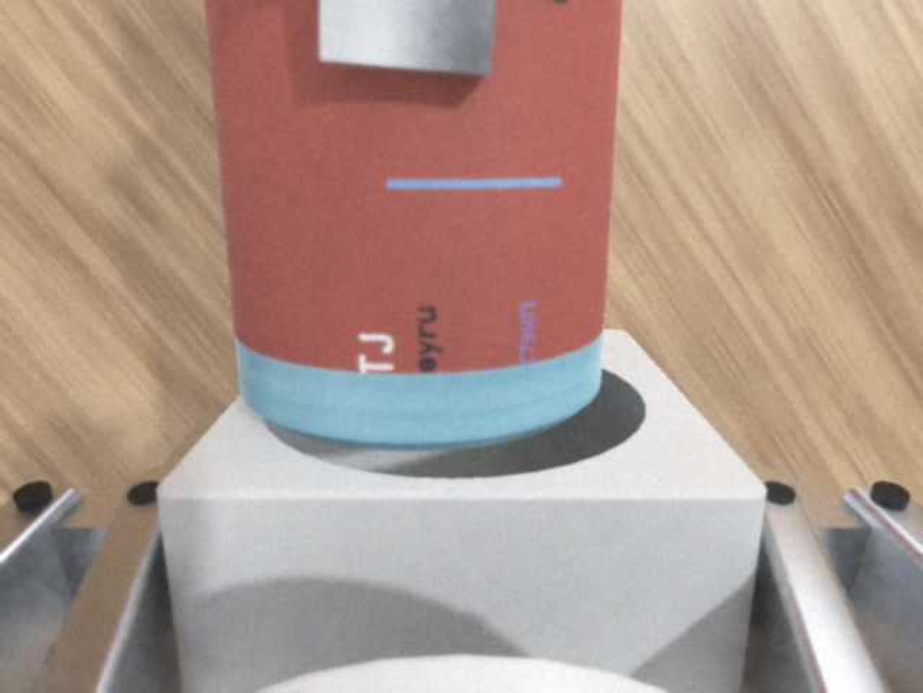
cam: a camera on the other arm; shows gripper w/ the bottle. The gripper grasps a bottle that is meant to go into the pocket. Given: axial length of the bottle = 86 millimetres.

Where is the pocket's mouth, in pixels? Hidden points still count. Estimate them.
[454, 394]
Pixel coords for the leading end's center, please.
[422, 383]
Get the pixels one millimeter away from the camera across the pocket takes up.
2.1
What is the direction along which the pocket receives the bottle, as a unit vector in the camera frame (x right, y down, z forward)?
[0.00, 0.96, 0.27]
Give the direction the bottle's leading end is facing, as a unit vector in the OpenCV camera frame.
[0.00, 0.96, 0.27]
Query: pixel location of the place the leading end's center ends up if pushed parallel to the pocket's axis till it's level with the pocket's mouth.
[422, 388]
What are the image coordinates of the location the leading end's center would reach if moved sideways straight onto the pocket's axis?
[454, 390]
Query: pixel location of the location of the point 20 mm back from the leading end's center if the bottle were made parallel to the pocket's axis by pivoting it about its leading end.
[420, 262]
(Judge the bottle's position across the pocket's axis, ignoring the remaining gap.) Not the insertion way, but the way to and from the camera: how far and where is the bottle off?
3.2 mm too far from the camera
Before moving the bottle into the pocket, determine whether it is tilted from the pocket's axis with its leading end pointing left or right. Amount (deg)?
0°
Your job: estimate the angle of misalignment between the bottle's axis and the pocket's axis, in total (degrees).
0°
